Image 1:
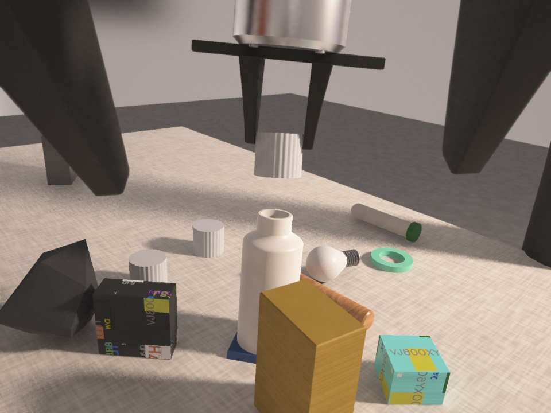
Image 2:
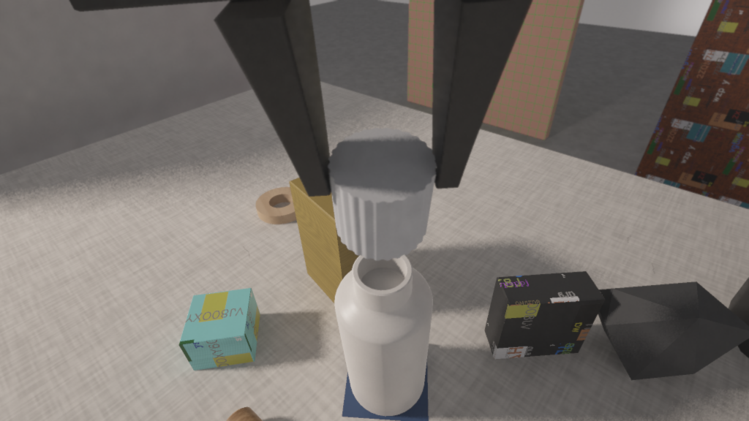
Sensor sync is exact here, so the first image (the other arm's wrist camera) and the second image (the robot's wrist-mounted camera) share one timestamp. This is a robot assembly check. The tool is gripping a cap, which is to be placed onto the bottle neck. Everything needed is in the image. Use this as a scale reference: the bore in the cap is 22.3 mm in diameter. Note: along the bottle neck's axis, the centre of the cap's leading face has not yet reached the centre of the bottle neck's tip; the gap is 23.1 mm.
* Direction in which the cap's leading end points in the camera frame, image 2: [0.01, 0.64, 0.77]
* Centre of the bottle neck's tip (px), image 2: [382, 269]
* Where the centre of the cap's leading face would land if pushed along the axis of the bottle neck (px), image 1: [274, 213]
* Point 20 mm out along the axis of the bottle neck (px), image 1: [277, 181]
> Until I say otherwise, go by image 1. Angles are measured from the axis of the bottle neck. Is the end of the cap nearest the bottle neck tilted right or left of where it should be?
right
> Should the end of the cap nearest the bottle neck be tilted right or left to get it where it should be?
left
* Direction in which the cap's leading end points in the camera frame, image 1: [-0.05, 0.99, 0.16]
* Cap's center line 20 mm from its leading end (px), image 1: [279, 141]
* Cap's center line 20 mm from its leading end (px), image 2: [382, 174]
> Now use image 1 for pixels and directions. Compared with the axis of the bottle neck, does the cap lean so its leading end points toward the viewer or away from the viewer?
Toward
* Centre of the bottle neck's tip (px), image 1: [275, 213]
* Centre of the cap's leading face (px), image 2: [381, 222]
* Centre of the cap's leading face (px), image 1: [277, 175]
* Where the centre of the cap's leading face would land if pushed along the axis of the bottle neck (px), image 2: [383, 269]
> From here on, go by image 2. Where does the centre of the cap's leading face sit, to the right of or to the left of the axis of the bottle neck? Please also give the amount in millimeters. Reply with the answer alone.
Right, 0.4 mm
